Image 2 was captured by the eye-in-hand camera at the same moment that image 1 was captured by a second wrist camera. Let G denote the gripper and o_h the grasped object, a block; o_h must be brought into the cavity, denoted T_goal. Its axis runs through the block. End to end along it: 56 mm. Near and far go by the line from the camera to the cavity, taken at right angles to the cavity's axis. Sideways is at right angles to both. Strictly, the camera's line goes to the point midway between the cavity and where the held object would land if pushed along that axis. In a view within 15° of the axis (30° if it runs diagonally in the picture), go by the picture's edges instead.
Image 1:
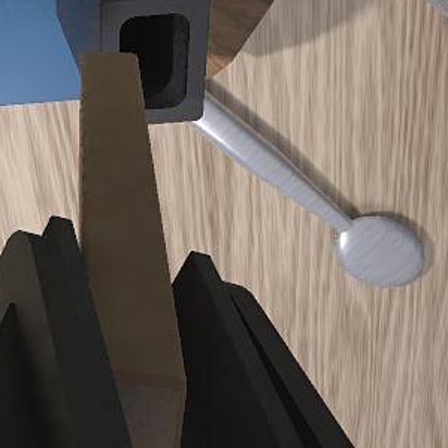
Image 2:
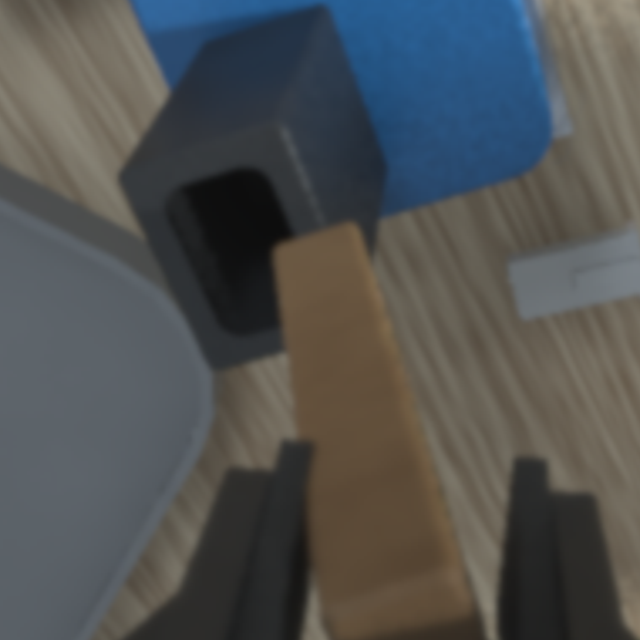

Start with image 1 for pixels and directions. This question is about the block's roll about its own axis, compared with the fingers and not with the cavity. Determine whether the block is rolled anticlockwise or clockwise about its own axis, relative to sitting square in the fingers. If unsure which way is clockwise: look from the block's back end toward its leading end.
anticlockwise
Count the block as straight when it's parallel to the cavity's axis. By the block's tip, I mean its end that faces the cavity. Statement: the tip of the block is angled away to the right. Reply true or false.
true
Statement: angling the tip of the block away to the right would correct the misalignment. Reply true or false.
false
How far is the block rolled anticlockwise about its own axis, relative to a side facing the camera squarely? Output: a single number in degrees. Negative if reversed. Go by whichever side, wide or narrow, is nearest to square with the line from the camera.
-6
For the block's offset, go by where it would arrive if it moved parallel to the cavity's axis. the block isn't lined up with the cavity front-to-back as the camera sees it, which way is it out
forward, toward the camera
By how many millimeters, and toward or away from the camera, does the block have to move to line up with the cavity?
6.5 mm away from the camera.
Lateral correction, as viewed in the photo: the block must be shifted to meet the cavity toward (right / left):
Right
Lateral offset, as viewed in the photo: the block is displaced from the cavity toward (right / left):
Left
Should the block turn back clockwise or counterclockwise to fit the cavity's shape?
counterclockwise
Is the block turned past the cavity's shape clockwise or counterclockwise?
clockwise
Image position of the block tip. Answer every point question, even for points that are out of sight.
(107,92)
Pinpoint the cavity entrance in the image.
(153,63)
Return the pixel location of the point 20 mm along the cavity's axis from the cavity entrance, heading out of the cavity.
(193,129)
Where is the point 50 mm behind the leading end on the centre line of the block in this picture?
(126,378)
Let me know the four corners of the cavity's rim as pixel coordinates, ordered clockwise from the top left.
(119,17), (190,12), (185,106), (118,112)
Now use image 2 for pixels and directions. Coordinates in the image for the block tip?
(337,299)
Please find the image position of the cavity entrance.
(244,254)
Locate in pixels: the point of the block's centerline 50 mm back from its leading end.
(411,624)
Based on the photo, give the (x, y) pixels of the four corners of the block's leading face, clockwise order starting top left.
(279,249), (350,225), (392,347), (325,370)
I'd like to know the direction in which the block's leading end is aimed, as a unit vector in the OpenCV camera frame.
[-0.18, -0.46, 0.87]
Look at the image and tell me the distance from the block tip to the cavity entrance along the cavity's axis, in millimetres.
12.2 mm
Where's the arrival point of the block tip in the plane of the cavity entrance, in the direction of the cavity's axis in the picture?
(348,246)
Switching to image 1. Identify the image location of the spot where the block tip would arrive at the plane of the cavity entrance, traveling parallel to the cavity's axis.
(90,55)
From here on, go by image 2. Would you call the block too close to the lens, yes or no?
Yes
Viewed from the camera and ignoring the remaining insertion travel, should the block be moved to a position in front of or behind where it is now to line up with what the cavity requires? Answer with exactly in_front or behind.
behind
